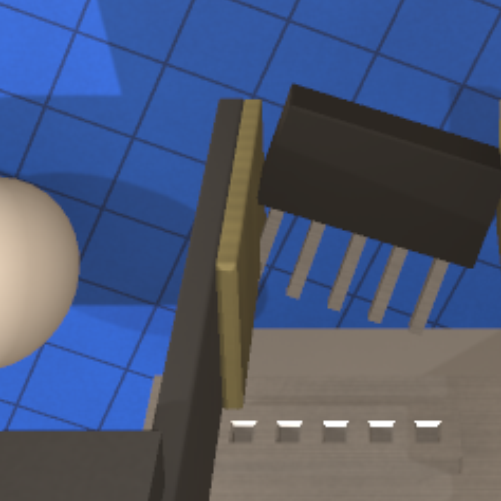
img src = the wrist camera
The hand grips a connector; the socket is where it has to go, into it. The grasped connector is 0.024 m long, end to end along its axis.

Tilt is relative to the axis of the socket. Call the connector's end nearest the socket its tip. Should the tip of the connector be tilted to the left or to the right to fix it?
The tip should be tilted to the right.
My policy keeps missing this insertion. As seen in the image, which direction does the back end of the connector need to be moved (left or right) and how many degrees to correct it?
Left, 20 degrees
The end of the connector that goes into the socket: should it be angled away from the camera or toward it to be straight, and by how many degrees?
Away from the camera, 8°
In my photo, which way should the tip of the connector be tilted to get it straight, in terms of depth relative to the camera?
Away from the camera
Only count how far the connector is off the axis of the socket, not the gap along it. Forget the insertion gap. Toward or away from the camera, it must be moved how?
Toward the camera
